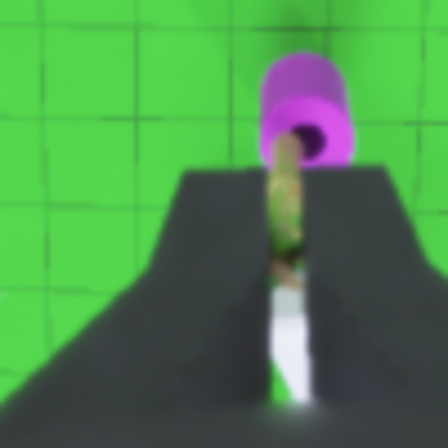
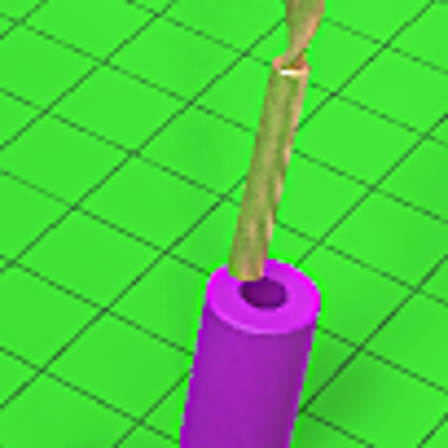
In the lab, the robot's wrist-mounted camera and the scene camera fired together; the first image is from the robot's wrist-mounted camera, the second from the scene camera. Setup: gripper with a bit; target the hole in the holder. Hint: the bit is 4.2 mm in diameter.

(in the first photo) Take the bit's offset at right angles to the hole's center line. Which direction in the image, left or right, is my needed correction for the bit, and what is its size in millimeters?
Right, 2.8 mm
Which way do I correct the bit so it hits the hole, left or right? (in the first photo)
right
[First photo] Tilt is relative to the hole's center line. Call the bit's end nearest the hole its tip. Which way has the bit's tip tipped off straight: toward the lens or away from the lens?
Away from the lens, by 5.6°.
